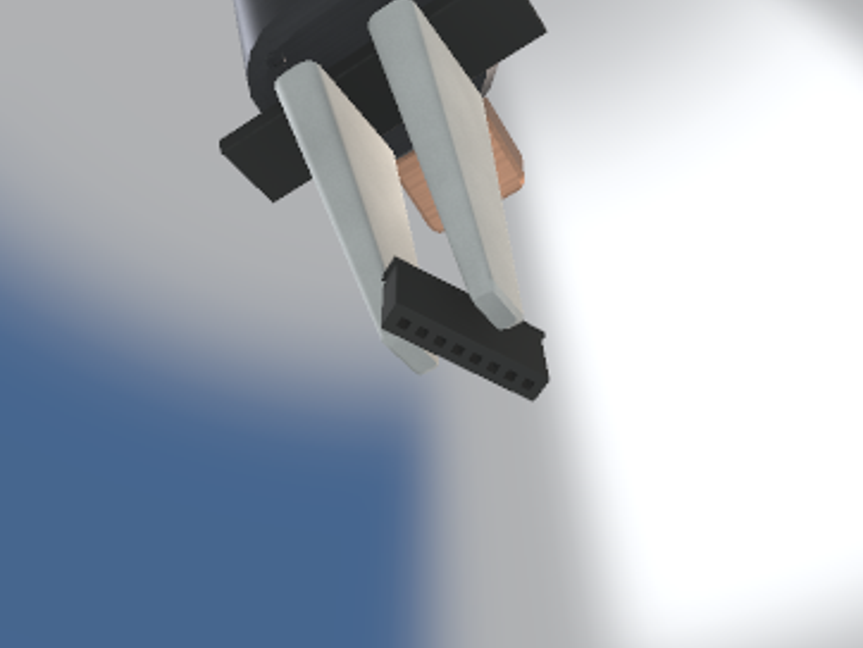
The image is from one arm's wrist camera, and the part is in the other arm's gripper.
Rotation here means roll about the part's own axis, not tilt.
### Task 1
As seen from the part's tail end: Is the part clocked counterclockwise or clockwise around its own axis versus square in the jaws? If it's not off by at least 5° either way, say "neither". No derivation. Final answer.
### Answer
Clockwise

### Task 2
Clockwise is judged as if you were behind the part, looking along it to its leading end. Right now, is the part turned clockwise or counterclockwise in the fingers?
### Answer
Clockwise

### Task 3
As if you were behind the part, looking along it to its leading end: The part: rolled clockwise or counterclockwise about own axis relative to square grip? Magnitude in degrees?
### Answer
Clockwise, 28°

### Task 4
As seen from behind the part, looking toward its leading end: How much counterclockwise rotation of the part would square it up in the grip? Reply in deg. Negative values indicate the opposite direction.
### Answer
28
